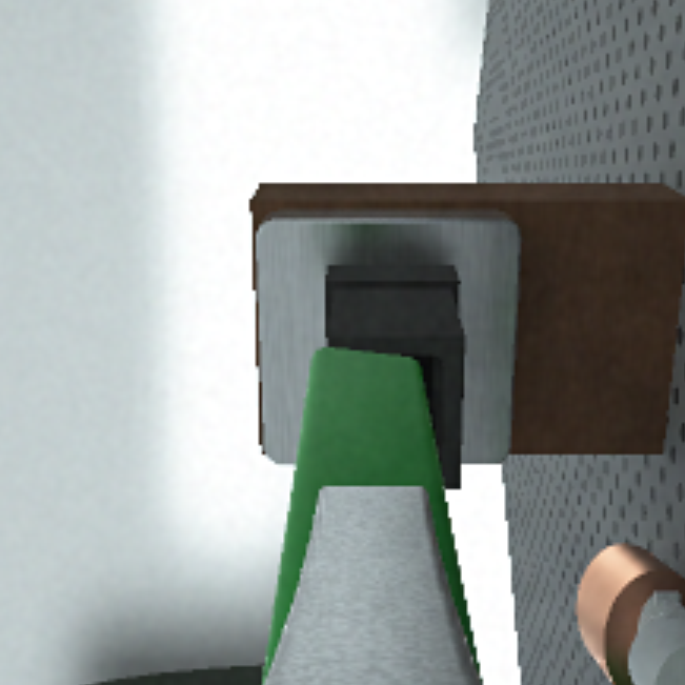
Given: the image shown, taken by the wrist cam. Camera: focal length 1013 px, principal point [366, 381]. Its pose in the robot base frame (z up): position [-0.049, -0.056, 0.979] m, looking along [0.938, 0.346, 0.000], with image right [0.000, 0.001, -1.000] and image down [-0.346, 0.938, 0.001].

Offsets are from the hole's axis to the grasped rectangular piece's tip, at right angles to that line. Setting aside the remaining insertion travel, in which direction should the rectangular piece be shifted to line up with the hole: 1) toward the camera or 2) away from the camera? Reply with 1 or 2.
2

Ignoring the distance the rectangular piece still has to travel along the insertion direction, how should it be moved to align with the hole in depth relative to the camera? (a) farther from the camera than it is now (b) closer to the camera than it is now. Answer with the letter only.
a

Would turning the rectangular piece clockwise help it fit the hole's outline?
No.

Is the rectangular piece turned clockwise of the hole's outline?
Yes.

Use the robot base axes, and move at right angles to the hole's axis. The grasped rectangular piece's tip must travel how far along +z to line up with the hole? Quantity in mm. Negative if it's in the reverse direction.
-7.4

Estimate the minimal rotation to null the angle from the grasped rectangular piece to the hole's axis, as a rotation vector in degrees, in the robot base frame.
[0, 0, -2]

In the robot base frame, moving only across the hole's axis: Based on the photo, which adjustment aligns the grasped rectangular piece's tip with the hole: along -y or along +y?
+y

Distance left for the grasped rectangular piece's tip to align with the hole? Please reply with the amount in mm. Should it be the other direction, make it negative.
-7.1

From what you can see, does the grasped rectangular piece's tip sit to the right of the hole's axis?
No

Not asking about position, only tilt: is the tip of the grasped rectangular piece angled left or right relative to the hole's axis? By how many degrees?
0°

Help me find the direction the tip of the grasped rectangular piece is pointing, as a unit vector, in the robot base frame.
[1.00, 0.04, 0.01]
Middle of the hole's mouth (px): [396, 415]
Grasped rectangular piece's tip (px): [358, 421]
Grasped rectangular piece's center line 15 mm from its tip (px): [358, 454]
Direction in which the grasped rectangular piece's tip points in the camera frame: [-0.01, -0.31, 0.95]
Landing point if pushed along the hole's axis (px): [359, 370]
